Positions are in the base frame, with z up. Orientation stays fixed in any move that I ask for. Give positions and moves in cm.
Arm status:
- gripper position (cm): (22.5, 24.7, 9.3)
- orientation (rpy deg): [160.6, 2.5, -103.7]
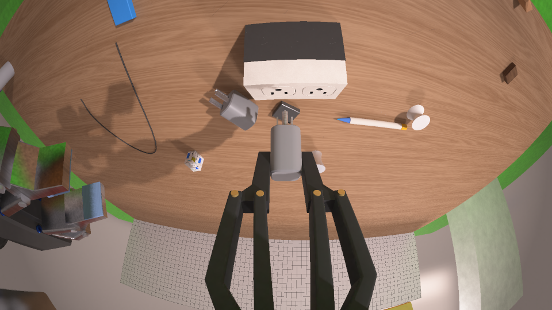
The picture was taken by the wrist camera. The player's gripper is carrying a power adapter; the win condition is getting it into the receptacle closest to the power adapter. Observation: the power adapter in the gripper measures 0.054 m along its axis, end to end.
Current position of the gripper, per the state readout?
(22.5, 24.7, 9.3)
